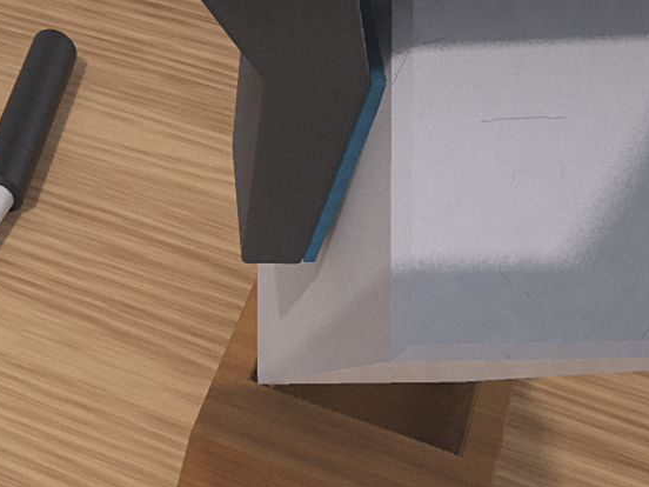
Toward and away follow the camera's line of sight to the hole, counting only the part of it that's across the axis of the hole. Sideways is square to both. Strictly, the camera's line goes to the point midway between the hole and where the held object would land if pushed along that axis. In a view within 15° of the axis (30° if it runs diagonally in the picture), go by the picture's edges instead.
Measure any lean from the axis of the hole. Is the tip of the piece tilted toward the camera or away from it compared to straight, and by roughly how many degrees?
Away from the camera, 26°
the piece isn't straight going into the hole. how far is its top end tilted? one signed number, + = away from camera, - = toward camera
-26°
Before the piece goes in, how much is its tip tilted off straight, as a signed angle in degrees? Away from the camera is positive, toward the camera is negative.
+26°
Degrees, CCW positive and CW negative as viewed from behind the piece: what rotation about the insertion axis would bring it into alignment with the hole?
-23°
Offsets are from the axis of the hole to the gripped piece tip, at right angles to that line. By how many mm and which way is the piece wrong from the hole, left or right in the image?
8.5 mm left
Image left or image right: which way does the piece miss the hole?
Image left
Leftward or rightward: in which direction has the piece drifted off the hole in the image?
Leftward
